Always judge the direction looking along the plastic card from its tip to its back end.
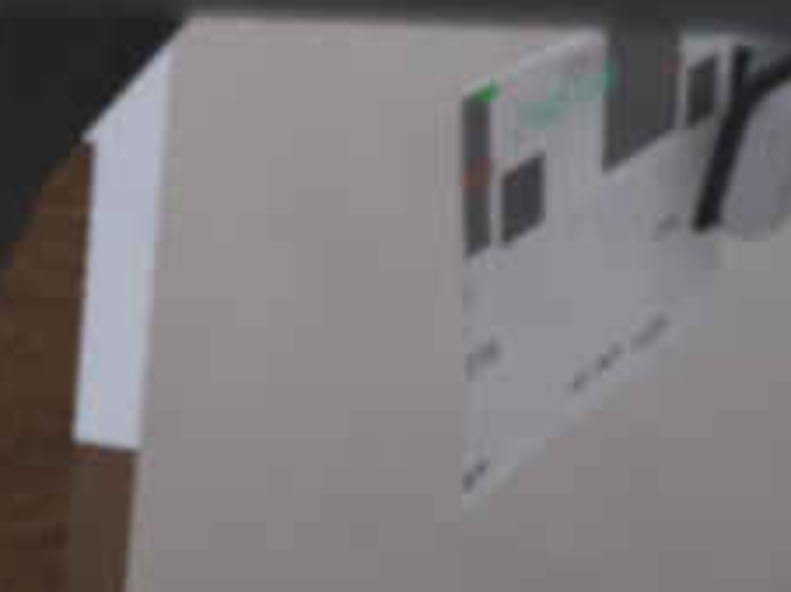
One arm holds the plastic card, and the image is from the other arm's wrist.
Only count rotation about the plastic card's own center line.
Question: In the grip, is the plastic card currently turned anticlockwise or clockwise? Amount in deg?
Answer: 13° anticlockwise
